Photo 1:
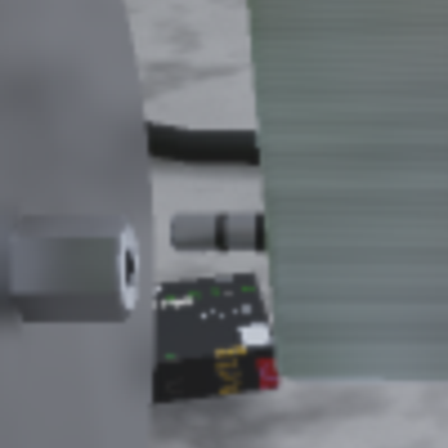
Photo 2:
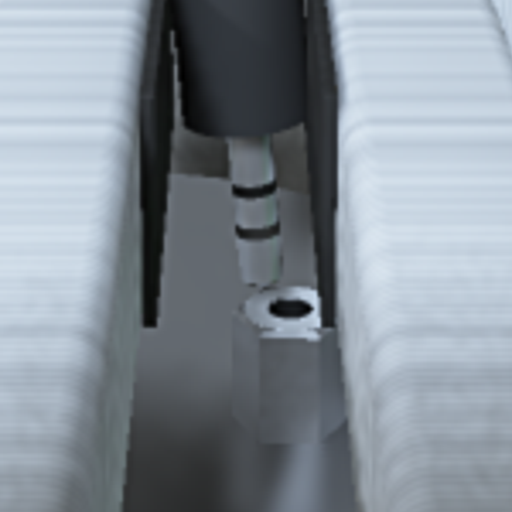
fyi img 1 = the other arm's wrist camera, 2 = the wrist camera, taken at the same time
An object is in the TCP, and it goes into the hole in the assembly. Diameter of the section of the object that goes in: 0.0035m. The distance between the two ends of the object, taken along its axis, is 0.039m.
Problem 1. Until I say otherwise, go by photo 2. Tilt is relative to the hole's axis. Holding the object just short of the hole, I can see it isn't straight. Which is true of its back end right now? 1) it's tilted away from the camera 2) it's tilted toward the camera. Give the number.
1

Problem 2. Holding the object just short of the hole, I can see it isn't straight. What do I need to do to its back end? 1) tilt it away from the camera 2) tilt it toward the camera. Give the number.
2

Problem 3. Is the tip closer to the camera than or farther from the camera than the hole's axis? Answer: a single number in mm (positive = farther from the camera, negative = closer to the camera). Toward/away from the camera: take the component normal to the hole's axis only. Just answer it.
-2.4

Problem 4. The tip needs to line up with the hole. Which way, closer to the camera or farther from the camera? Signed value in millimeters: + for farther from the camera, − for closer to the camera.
2.4

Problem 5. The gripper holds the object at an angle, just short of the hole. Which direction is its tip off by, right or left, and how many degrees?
Right, 5 degrees
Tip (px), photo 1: (170, 232)
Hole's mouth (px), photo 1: (128, 268)
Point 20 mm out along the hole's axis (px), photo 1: (350, 265)
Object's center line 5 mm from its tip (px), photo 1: (225, 232)
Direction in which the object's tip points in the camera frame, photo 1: [-1.00, -0.01, 0.09]
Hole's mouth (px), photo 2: (290, 308)
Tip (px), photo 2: (262, 281)
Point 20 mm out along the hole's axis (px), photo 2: (292, 79)
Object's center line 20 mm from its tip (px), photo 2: (240, 42)
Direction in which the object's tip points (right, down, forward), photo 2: [0.09, 0.98, 0.19]
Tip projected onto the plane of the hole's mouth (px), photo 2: (262, 322)
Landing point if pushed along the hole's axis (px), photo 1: (130, 233)

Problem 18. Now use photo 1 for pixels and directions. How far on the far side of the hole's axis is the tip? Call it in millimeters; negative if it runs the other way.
0.9

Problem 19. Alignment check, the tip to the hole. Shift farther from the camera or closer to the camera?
Closer
